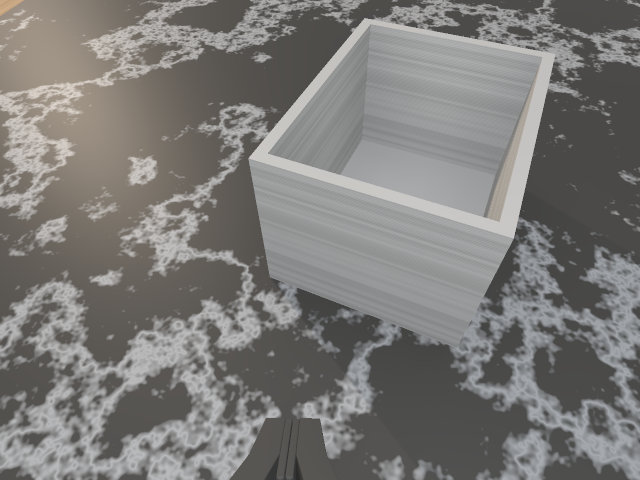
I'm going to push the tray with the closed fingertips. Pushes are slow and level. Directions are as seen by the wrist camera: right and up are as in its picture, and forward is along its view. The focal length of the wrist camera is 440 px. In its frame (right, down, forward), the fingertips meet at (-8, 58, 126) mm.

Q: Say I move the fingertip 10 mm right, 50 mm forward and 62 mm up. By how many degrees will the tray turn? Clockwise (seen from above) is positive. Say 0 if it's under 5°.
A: 18

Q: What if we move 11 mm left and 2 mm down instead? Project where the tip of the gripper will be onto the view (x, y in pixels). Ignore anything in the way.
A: (256, 449)

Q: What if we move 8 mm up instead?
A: (293, 417)
